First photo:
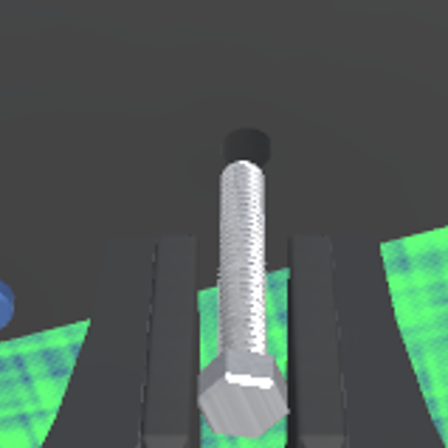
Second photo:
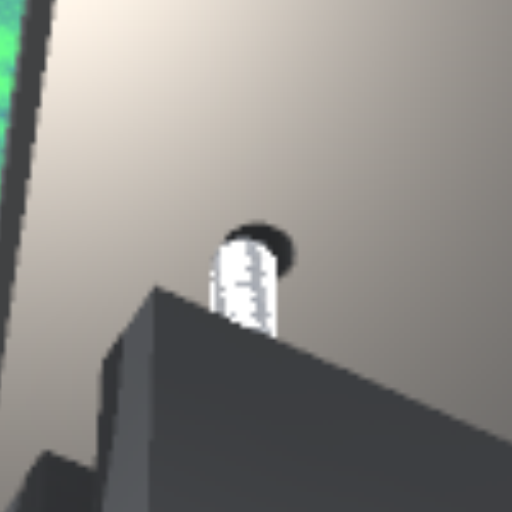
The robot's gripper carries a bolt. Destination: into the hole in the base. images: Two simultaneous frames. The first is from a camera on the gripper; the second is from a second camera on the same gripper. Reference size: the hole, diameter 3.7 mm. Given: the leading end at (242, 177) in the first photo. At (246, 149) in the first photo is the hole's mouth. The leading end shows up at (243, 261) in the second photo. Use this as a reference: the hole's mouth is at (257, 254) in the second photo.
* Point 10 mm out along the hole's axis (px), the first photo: (247, 253)
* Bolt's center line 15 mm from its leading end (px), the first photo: (242, 349)
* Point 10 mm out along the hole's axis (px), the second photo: (260, 382)
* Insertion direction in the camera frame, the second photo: [-0.09, -0.66, 0.74]
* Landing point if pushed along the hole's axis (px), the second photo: (242, 241)
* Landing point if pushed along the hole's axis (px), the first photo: (242, 160)
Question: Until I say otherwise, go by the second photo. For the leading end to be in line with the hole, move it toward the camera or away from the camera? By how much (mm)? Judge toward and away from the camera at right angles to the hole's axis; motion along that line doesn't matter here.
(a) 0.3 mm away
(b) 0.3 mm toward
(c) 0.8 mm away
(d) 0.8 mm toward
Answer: c
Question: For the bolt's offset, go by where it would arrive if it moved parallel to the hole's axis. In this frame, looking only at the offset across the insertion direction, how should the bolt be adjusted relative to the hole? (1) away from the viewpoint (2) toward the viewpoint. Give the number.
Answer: 1
